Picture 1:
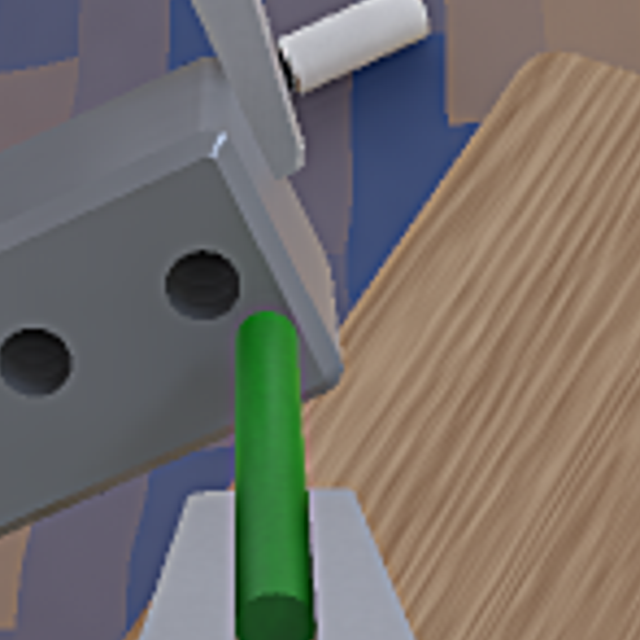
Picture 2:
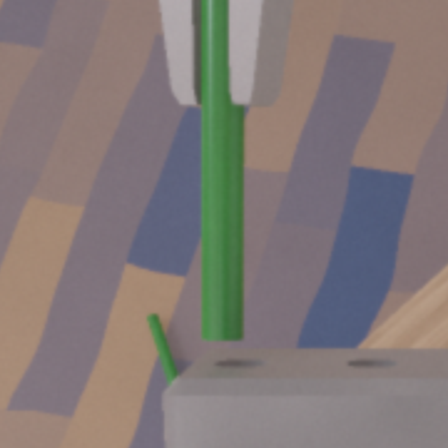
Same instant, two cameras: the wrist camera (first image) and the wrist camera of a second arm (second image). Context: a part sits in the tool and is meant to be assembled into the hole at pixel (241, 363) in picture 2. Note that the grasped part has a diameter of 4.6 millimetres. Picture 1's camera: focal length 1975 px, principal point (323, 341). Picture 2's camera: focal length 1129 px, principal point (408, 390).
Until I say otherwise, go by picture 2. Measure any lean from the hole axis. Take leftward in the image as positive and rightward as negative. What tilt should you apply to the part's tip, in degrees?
-1.8°
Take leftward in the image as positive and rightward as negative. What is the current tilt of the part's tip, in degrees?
1.8°
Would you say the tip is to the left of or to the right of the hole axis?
Left
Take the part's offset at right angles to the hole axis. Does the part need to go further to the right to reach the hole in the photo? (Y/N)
Y
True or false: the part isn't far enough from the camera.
False
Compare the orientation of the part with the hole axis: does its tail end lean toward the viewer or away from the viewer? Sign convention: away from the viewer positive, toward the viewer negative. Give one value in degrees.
2.2
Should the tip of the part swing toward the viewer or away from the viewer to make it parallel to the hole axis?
Away
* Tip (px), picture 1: (266, 339)
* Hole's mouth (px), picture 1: (202, 286)
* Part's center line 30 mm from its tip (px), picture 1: (272, 553)
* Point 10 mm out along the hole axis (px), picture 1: (201, 337)
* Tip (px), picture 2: (223, 339)
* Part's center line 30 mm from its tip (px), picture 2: (223, 59)
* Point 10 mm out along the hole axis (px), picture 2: (238, 269)
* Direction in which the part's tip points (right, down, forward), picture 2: [-0.02, 0.99, 0.14]
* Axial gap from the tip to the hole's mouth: 1.9 mm
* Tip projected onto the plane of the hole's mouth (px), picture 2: (223, 355)
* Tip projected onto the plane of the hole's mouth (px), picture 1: (266, 330)
